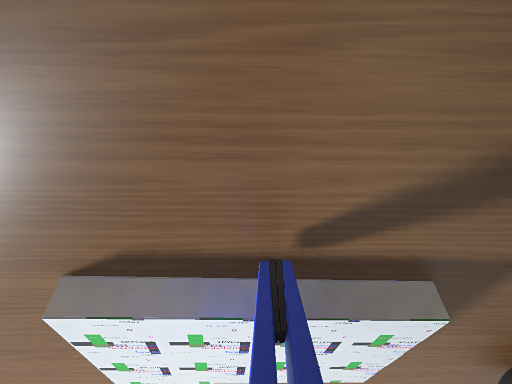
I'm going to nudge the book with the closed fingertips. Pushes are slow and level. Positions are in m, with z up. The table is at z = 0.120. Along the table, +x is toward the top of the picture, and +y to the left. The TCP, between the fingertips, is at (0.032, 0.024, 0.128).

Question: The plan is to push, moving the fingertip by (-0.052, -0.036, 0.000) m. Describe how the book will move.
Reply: It slides, and turns clockwise by about 20° (seen from above).

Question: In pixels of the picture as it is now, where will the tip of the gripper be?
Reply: (334, 312)

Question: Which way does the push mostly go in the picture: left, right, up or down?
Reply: right

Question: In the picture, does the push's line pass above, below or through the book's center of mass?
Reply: Above it

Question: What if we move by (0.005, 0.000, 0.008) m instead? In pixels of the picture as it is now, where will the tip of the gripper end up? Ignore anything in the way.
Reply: (276, 278)
